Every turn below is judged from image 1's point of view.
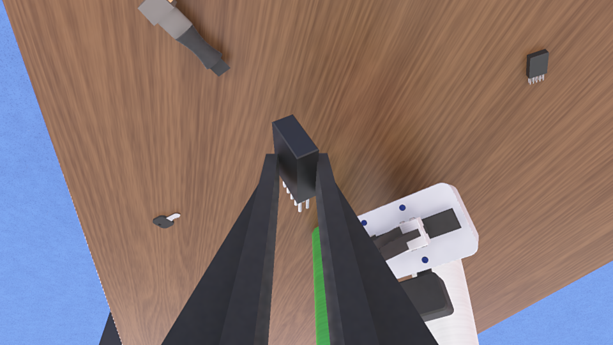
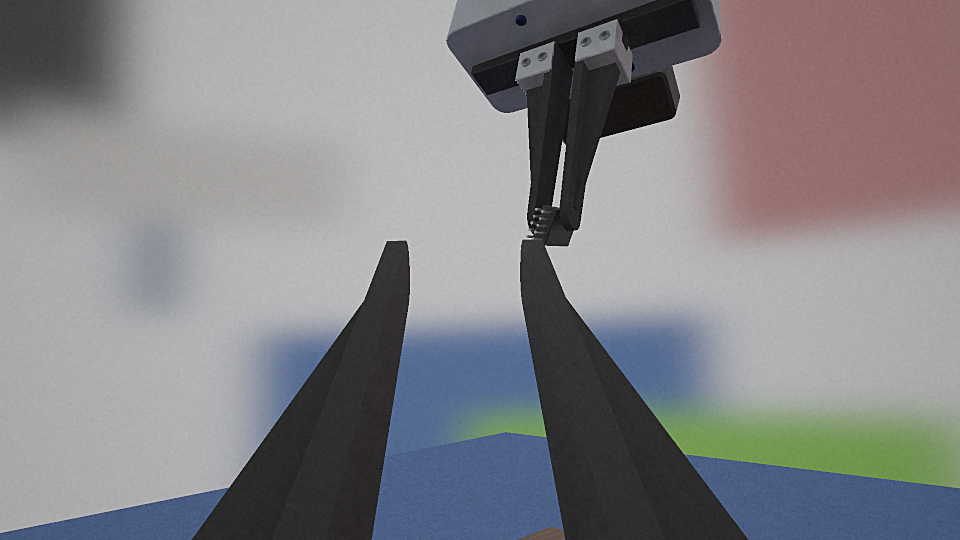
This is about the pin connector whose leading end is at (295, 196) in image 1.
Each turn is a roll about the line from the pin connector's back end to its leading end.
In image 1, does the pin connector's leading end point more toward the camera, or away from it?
Away

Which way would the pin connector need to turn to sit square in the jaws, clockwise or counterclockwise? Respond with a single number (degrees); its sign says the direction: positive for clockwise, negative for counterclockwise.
27

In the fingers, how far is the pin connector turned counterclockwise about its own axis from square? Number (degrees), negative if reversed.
27
